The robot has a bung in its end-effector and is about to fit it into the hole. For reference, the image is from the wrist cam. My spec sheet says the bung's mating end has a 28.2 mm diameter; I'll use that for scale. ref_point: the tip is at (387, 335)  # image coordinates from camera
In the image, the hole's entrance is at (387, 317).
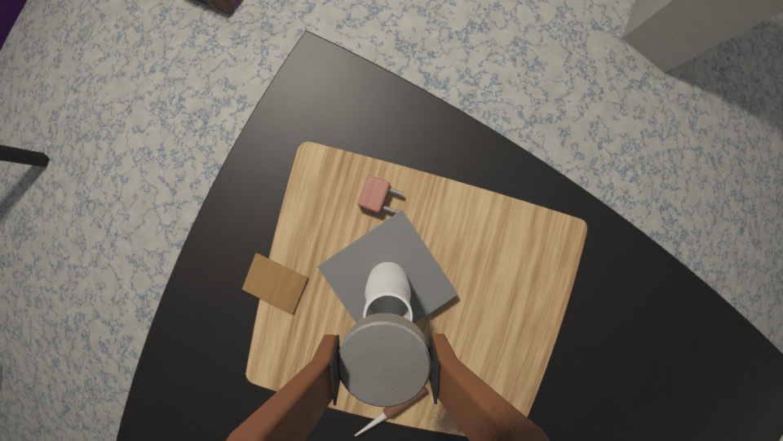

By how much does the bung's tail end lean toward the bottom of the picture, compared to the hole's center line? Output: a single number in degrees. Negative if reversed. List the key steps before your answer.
Tip at (387, 335)
30 mm back along its center line: (385, 355)
If it were straight, that would be at (387, 355)
The difference has a component of 0.1 px toward the top of the picture
At about 2.04 px/mm, that's 0.1 / 2.04 = 0.0 mm
Its tail end leans asin(0.0 / 30) = 0° that way
Answer: 0
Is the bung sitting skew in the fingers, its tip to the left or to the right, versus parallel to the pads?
right
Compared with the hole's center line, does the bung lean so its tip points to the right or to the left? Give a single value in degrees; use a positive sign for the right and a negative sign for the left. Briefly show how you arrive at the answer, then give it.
Tip at (387, 335)
30 mm back along its center line: (385, 355)
If it were straight, that would be at (387, 355)
The difference has a component of 2.6 px to the left
At about 2.23 px/mm, that's 2.6 / 2.23 = 1.2 mm
Its tail end leans asin(1.2 / 30) = 2° that way, so its tip points to the right
Answer: 2
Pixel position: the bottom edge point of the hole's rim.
(387, 338)
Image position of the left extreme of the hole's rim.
(365, 317)
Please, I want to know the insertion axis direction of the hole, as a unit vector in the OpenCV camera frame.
[-0.03, 0.00, 1.00]
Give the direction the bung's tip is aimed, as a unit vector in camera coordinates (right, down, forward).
[0.01, 0.00, 1.00]
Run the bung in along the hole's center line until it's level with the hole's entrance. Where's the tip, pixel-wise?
(387, 315)
